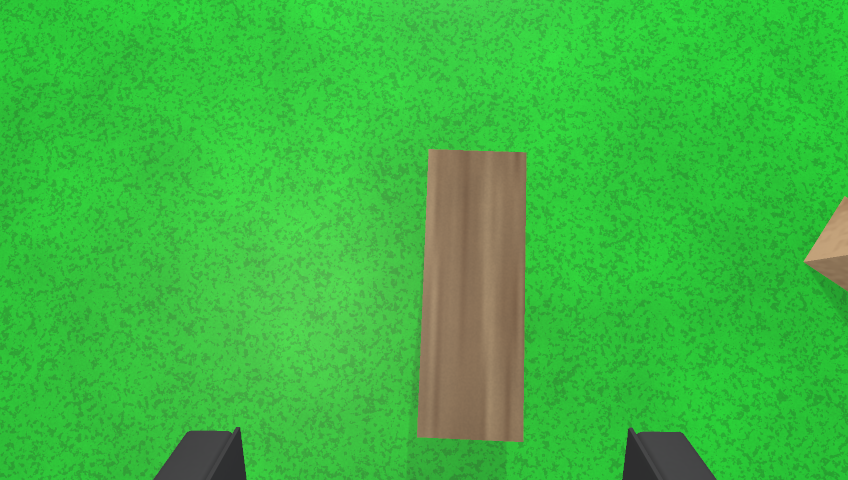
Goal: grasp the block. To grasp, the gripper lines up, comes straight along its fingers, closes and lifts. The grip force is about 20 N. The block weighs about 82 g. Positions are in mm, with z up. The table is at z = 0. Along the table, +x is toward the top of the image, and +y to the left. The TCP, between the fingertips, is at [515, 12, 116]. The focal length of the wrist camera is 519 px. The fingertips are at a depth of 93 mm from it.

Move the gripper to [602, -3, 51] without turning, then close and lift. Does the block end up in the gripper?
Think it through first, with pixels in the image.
Open fingertips: [374, 132] and [581, 131]
Their height above the table: 51 mm
Way in: clear.
Between the pads: nothing. They close 4 mm short of it.
Answer: No.
